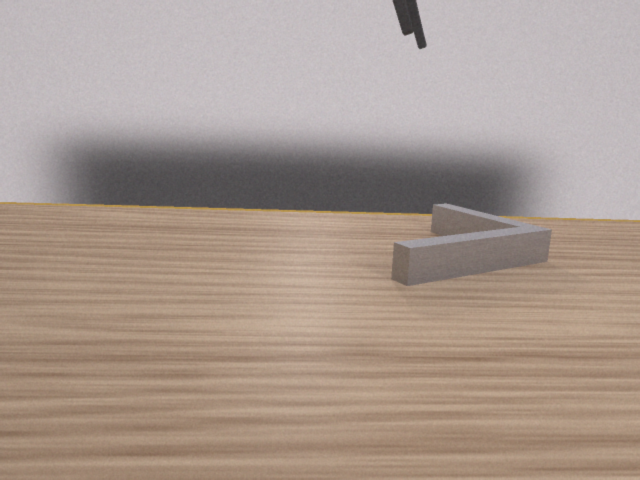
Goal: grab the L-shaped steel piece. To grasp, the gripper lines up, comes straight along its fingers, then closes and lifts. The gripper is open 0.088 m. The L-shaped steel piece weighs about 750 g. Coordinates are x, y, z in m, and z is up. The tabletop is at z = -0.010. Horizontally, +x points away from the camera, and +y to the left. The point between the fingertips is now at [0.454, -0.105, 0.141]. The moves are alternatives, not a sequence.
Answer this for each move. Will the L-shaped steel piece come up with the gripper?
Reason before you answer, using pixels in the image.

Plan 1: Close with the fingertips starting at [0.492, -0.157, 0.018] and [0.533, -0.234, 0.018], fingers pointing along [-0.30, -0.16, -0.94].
Open fingertips: [463, 221] and [545, 214]
Their height above the table: 0.028 m
Way in: clear.
Between the pads: nothing. They close 0.002 m short of it.
Answer: No

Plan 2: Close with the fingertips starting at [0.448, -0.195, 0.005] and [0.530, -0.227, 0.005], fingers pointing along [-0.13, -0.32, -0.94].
Open fingertips: [532, 255] and [536, 230]
Their height above the table: 0.015 m
Way in: clear.
The fingers overlap it by 0.012 m from their tips.
They meet a corner or a slope.
That's too steep for friction to hold.
Answer: No

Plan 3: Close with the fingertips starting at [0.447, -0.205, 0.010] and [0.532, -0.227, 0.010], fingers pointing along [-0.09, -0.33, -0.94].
Open fingertips: [547, 249] and [535, 223]
Their height above the table: 0.020 m
Way in: clear.
The fingers overlap it by 0.007 m from their tips.
They meet a corner or a slope.
That's too steep for friction to hold.
Answer: No
